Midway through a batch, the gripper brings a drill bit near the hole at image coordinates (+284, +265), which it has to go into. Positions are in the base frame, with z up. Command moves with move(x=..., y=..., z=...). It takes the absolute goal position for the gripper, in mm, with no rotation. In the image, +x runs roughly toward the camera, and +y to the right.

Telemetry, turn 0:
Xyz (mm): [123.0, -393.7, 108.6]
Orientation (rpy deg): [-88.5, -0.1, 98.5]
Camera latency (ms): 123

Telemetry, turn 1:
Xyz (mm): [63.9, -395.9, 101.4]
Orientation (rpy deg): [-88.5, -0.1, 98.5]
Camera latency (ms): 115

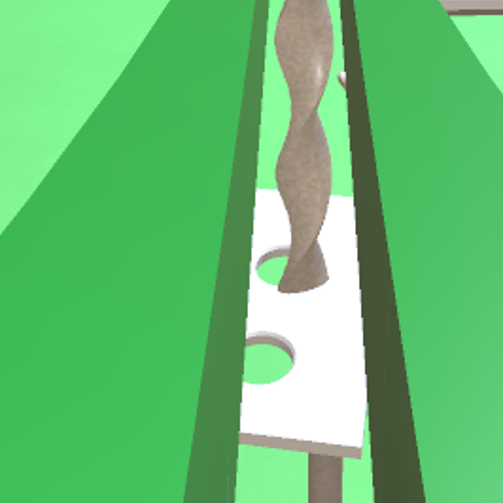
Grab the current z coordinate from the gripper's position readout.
101.4 mm

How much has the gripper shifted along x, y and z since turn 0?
[-59.1, -2.2, -7.2]

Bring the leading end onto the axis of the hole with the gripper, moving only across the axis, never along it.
move(x=57.5, y=-400.2, z=101.4)

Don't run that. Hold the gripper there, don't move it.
move(x=63.9, y=-395.9, z=101.4)
